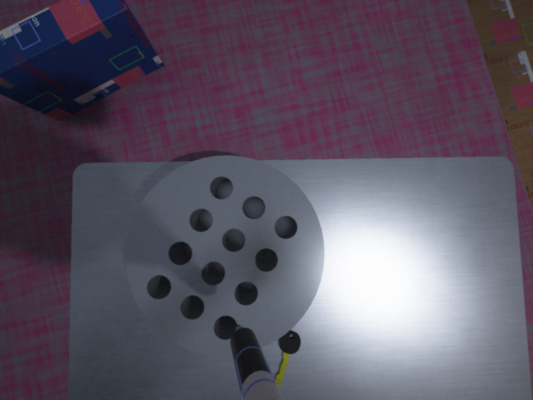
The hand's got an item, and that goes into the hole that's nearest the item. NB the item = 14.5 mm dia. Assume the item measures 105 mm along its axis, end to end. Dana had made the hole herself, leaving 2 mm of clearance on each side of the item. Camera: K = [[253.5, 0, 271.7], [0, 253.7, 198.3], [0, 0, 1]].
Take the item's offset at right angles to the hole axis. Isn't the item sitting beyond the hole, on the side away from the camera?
Yes
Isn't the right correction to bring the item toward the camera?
Yes
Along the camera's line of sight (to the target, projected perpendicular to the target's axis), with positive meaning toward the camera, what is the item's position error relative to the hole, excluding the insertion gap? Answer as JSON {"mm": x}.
{"mm": -9.2}
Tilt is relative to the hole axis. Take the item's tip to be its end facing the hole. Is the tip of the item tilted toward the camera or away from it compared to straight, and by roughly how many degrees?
Away from the camera, 3°
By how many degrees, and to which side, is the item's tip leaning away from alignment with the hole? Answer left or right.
13 degrees, left
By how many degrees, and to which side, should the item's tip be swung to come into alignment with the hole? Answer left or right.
13 degrees, right
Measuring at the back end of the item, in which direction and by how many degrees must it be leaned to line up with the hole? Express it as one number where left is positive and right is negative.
+13°
